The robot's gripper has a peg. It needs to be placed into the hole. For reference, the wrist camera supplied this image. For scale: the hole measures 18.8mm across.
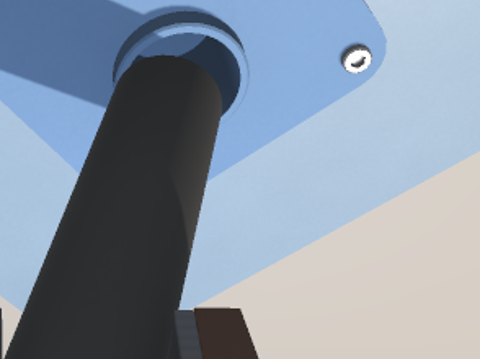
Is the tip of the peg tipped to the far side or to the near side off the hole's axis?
Far side
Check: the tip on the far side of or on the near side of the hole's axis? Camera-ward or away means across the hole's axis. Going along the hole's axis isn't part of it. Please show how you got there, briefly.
Tip at [166, 104], hole at [181, 85]
Gap along the axis ≈ 2.5 mm
Pushed straight in, it lands at [165, 96]
Its miss has a component of 6.0 px to the far side
Scale that way ≈ 5.22 px/mm
Offset = 6.0 / 5.22 = 1.1 mm
=> Far side
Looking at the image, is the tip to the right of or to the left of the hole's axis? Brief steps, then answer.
Tip at [166, 104], hole at [181, 85]
Gap along the axis ≈ 2.5 mm
Pushed straight in, it lands at [165, 96]
Its miss has a component of 18.4 px left
Scale that way ≈ 6.27 px/mm
Offset = 18.4 / 6.27 = 2.9 mm
=> Left
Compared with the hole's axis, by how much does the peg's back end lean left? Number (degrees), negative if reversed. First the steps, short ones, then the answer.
Tip at [166, 104]
50 mm back along its center line: [98, 324]
If it were straight, that would be at [214, 338]
The difference has a component of 109.1 px left
At about 8.54 px/mm, that's 109.1 / 8.54 = 12.8 mm
Its back end leans asin(12.8 / 50) = 15° that way, so its tip points right
=> 15
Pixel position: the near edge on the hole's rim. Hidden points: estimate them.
[171, 35]
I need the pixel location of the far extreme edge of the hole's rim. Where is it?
[191, 132]
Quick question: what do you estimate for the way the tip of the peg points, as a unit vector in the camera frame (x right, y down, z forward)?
[0.27, -0.65, 0.71]
